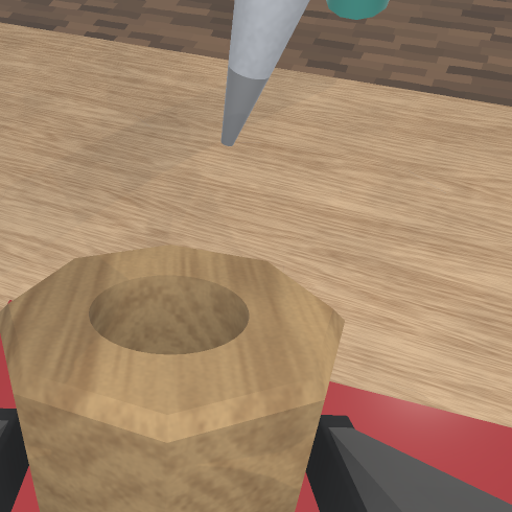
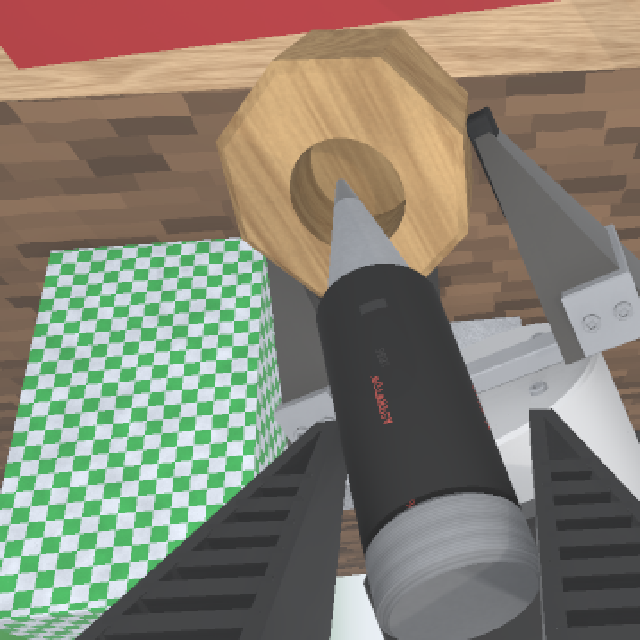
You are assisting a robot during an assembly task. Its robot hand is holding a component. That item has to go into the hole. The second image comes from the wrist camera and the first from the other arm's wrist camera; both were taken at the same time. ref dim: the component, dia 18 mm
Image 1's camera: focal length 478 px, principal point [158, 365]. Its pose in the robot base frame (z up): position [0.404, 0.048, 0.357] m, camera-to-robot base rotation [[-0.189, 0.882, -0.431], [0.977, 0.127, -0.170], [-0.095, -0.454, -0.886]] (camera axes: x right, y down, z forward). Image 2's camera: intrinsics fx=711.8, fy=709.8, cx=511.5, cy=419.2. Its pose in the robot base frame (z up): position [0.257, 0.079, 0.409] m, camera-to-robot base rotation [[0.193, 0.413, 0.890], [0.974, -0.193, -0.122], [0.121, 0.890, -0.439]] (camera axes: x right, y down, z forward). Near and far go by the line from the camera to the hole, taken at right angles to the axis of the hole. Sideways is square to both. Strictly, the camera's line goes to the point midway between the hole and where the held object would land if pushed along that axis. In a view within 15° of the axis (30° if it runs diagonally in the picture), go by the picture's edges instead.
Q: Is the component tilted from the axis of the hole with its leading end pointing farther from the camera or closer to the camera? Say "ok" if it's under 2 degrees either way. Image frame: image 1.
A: farther
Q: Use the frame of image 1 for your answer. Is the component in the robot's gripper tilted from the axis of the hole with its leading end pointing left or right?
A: left
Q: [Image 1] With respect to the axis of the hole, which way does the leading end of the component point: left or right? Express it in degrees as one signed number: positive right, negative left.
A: -11
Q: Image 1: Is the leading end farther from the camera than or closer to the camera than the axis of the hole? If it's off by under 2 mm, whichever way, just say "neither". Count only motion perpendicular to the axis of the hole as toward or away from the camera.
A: farther
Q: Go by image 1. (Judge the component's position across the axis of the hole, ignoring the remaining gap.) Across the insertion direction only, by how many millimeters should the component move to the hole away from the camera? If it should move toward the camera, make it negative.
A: -8.1 mm
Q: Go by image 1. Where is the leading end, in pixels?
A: [227, 142]
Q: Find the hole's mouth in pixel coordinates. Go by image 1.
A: [168, 309]
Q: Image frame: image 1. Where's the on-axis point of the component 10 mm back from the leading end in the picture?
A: [250, 64]
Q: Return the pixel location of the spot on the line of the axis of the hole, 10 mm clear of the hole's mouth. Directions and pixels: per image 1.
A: [169, 246]
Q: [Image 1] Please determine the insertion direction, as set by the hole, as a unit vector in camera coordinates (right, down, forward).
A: [0.00, 0.81, 0.59]
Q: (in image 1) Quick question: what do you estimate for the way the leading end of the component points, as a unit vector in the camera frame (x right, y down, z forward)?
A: [-0.17, 0.58, 0.79]
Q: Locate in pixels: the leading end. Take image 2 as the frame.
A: [341, 183]
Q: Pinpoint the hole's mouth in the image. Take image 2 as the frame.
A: [347, 197]
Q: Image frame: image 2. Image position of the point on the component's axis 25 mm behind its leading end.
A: [365, 264]
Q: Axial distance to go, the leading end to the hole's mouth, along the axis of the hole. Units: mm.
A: 22.0 mm
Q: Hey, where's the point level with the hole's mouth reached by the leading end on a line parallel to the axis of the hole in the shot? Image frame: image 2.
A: [360, 147]
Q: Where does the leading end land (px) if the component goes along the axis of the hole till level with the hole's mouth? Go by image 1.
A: [215, 287]
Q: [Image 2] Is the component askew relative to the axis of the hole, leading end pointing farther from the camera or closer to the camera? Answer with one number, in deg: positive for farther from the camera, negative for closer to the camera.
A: -1
